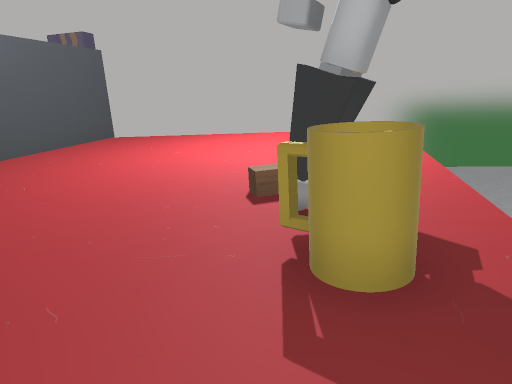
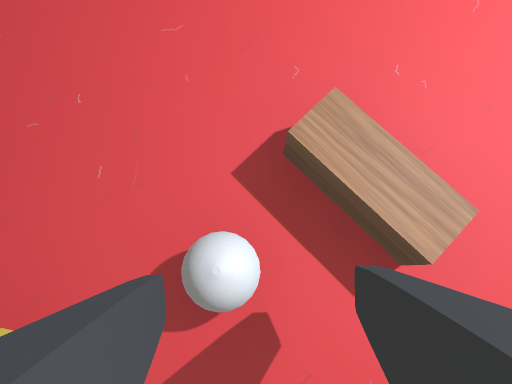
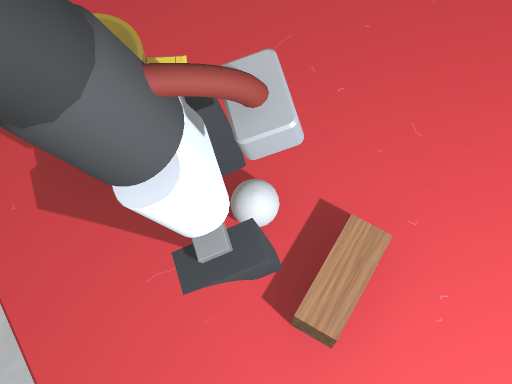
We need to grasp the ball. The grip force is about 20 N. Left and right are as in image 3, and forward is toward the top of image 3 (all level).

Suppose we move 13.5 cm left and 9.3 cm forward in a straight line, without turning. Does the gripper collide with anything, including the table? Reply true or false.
true
